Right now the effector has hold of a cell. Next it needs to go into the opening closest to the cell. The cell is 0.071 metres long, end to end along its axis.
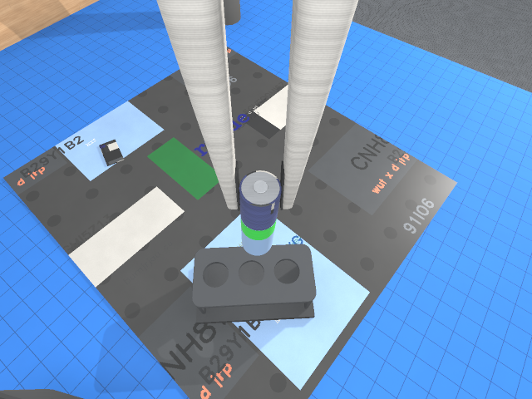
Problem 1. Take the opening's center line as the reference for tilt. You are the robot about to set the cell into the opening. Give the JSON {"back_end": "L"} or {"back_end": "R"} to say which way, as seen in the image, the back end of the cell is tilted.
{"back_end": "R"}
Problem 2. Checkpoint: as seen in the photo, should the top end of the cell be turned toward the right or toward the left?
left
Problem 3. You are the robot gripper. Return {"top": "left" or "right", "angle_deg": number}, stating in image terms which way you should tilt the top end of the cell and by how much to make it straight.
{"top": "left", "angle_deg": 2}
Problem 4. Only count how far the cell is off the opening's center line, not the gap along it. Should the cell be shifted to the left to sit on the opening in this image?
Yes
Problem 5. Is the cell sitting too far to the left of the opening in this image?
No
